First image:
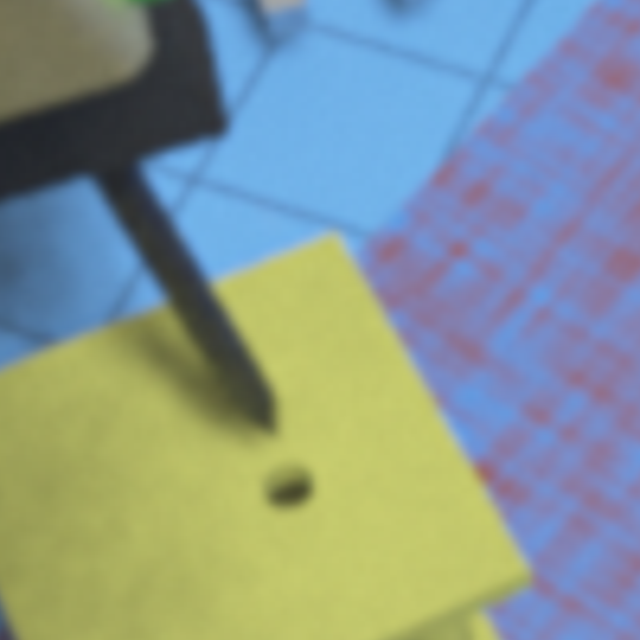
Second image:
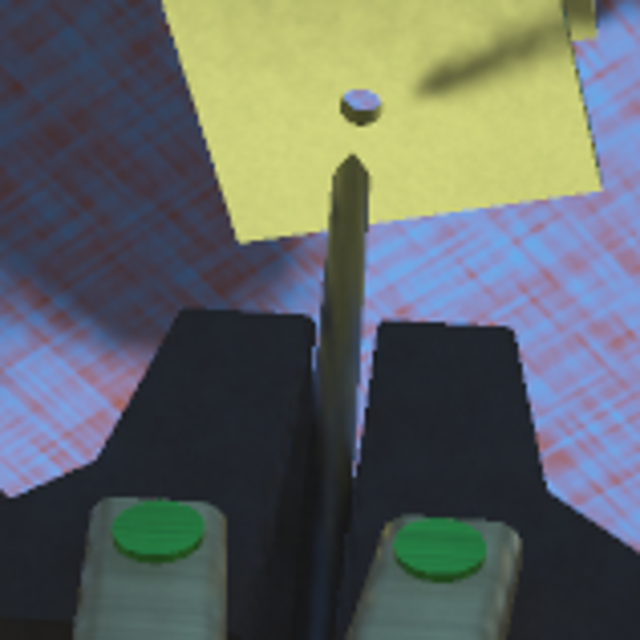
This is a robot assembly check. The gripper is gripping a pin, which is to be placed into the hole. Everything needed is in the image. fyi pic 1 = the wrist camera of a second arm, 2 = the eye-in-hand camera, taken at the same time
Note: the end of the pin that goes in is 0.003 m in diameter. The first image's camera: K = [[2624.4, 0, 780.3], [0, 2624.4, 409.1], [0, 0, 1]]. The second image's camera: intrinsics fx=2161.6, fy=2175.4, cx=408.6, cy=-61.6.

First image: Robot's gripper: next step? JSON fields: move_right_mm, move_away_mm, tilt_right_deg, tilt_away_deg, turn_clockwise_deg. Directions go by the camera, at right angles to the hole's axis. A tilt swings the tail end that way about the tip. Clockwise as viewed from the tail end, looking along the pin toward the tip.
{"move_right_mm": 0.0, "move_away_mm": 0.1, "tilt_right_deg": 10, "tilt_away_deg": -4, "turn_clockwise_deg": 0}
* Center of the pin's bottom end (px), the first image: [276, 435]
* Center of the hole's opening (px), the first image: [288, 486]
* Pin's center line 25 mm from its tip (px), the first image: [142, 216]
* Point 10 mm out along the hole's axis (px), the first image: [269, 410]
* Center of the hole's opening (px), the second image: [361, 107]
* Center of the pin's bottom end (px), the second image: [353, 155]
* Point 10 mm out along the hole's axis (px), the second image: [350, 177]
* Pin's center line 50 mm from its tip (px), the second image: [327, 515]
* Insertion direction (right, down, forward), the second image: [0.06, -0.49, 0.87]
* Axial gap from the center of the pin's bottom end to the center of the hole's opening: 6.9 mm
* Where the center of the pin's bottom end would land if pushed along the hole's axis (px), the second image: [360, 107]
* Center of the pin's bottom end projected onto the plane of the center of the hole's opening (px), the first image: [288, 487]
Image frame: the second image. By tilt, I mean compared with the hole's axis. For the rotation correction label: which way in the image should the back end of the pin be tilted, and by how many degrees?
Left, 1.9°
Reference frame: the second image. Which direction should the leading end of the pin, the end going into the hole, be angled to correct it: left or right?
right
